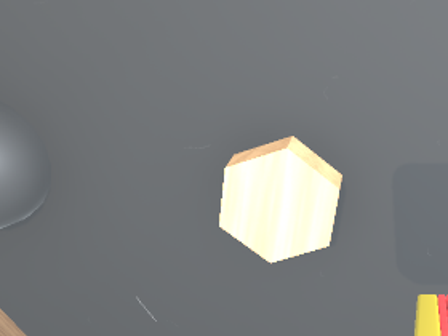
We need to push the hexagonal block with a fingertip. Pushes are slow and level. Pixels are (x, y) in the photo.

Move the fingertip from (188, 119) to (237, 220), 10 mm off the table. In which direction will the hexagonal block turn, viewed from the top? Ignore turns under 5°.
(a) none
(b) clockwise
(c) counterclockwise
c
